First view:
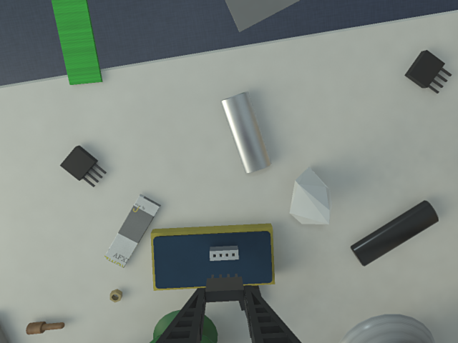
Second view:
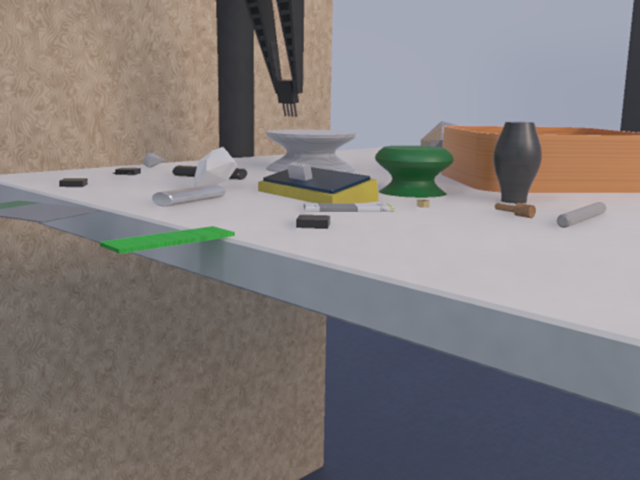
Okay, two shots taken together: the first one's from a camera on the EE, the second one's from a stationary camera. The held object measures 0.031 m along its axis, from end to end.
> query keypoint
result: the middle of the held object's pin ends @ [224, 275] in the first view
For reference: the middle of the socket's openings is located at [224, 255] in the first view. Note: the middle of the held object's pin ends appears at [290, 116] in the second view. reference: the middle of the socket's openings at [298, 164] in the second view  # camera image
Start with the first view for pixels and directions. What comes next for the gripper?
It's lined up and straight, so guide it straight in.
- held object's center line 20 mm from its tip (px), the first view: [224, 288]
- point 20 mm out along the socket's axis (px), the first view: [224, 263]
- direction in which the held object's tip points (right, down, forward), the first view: [-0.02, -0.02, 1.00]
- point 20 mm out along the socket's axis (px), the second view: [294, 141]
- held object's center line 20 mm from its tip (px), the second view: [287, 92]
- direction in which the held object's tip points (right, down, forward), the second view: [0.15, 0.93, 0.32]
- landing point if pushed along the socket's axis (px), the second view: [298, 164]
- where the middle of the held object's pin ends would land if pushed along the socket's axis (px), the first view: [224, 255]
